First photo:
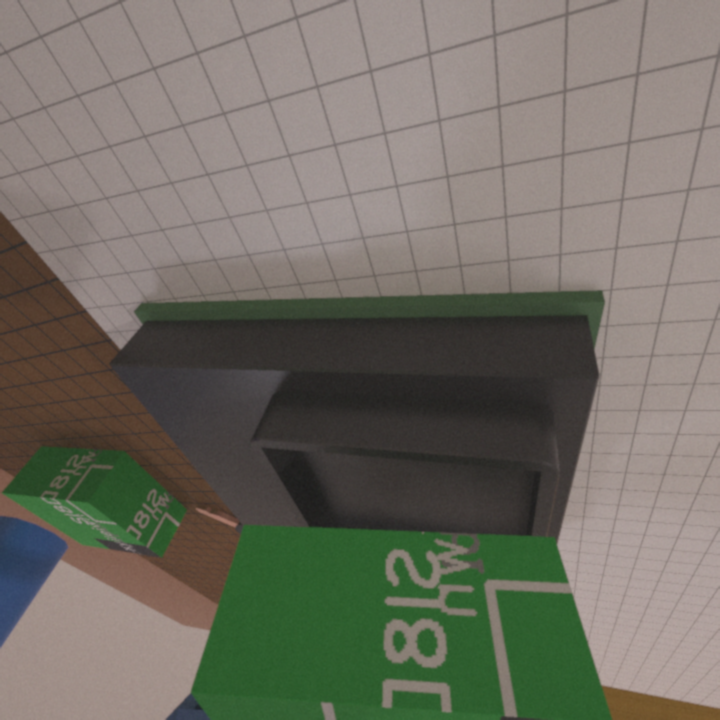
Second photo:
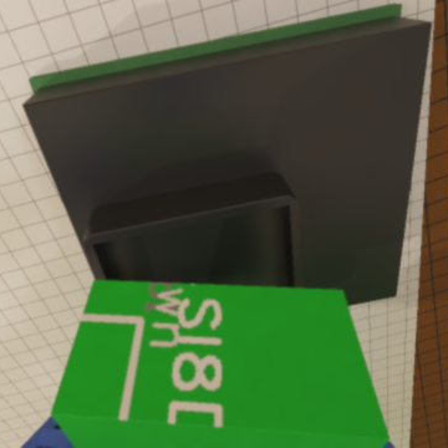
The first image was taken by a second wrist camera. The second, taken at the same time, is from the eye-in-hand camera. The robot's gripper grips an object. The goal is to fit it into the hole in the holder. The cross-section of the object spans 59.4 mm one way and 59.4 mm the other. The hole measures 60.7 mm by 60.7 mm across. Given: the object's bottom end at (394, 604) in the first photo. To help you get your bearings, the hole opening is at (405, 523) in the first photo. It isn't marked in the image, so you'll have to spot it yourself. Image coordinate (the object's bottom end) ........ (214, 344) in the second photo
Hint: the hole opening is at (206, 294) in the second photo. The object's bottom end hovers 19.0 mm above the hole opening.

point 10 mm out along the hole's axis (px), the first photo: (399, 563)
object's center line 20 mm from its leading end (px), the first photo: (393, 711)
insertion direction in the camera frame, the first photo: [0.22, -0.70, 0.68]
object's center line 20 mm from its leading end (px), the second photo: (213, 429)
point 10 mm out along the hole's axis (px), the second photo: (210, 320)
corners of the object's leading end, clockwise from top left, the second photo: (93, 279), (342, 289), (303, 392), (127, 381)
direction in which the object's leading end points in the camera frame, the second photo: [0.07, -0.59, 0.81]
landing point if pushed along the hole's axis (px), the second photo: (205, 291)
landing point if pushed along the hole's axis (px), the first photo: (406, 526)
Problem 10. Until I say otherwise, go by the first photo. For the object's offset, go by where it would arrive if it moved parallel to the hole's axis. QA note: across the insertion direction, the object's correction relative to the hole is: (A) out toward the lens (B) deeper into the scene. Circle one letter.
A
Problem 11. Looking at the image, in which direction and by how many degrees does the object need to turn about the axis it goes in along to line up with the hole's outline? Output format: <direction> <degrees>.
counterclockwise 8
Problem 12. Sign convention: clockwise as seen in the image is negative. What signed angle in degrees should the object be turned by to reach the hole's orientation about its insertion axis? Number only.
8
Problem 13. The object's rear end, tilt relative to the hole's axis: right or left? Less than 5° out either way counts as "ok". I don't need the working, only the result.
right
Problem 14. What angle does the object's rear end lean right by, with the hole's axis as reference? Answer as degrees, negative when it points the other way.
9
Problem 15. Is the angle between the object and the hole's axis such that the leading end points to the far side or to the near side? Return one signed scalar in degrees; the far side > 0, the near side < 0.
10
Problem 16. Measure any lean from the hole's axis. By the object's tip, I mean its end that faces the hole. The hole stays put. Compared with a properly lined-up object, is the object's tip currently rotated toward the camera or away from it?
The tip is rotated 10° away from the camera.
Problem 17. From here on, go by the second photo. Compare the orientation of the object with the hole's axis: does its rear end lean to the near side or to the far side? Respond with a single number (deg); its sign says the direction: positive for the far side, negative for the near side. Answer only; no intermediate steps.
9
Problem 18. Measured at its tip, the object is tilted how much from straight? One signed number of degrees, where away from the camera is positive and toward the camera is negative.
-9°
